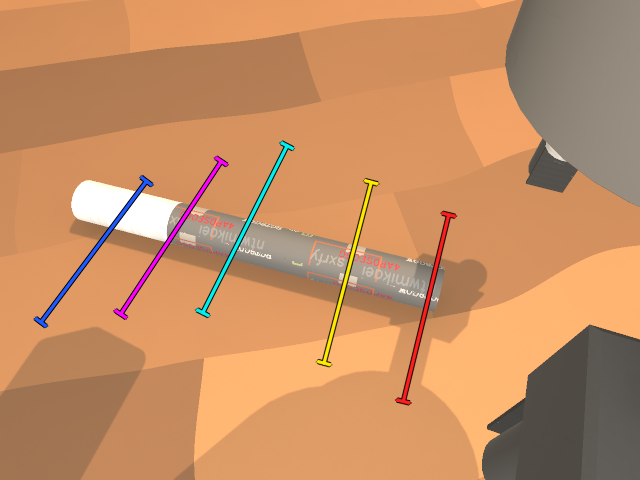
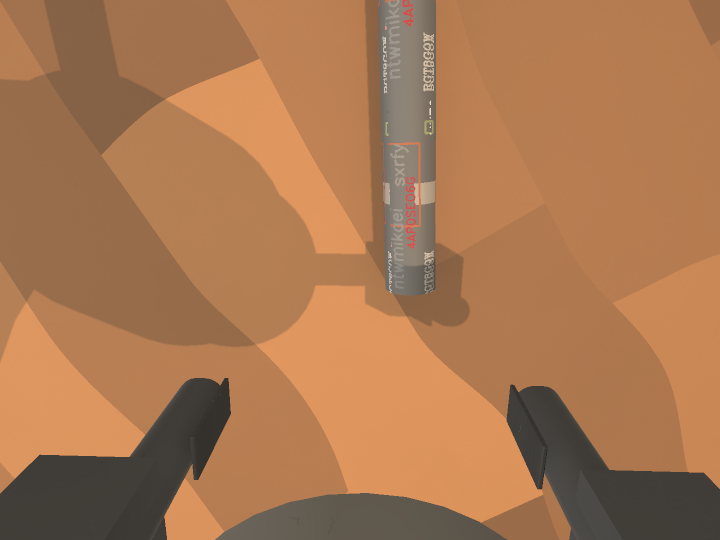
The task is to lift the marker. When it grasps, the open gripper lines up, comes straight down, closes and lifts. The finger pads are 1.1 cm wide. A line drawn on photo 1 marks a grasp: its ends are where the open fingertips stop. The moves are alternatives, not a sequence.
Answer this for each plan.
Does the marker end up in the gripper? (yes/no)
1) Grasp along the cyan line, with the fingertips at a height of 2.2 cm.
no
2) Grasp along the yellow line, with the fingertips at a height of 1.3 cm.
no
